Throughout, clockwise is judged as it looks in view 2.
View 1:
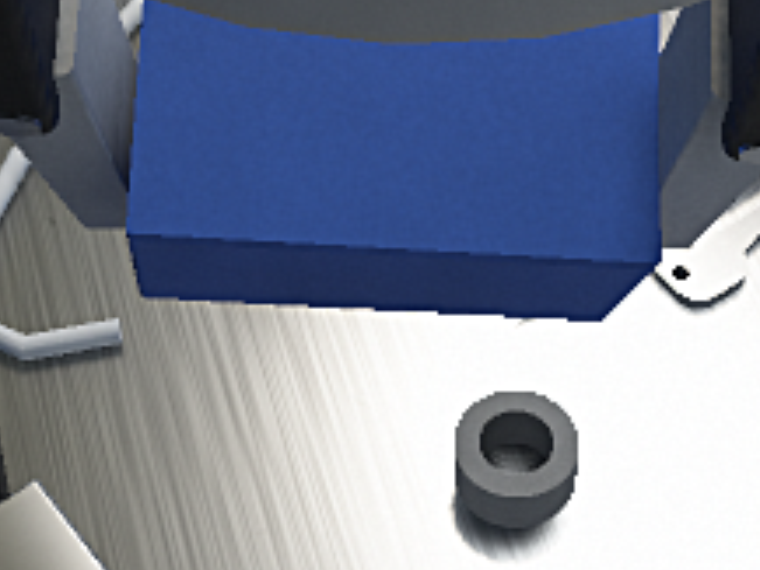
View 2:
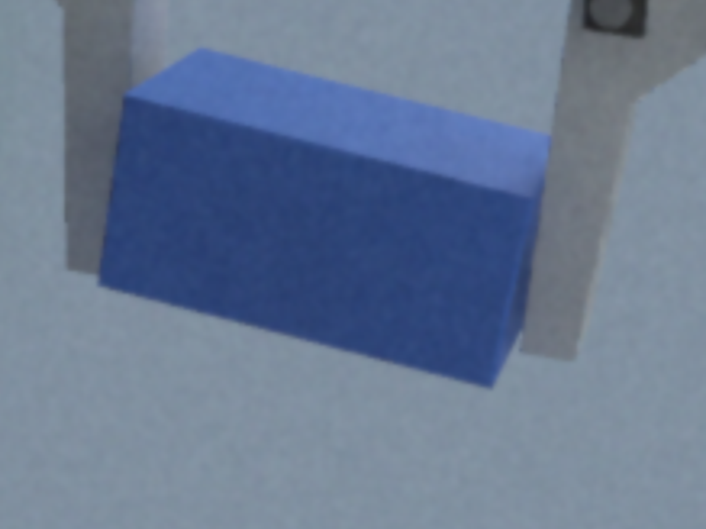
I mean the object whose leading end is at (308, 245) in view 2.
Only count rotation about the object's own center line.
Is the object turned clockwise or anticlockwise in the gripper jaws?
clockwise
